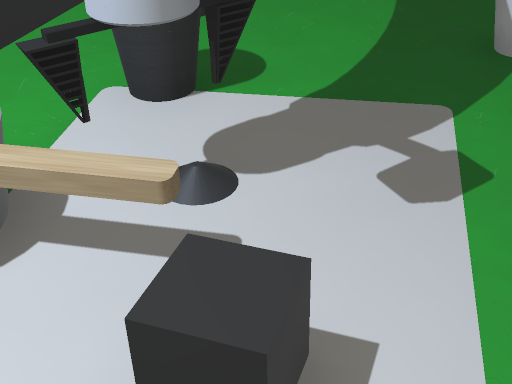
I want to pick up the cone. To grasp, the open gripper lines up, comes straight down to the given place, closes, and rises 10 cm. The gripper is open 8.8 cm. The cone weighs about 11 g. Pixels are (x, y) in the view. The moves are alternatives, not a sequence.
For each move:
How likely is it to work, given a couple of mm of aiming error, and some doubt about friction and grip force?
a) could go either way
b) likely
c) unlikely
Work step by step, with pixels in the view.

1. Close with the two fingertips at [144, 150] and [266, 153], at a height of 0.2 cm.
Way in: clear.
Between the pads: nothing. They close 1.2 cm to the side of it.
Answer: c

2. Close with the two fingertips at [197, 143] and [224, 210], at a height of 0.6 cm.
Way in: clear.
The fingers overlap it by 0.7 cm from their tips.
They meet a corner or a slope.
That's too steep for friction to hold.
Answer: c
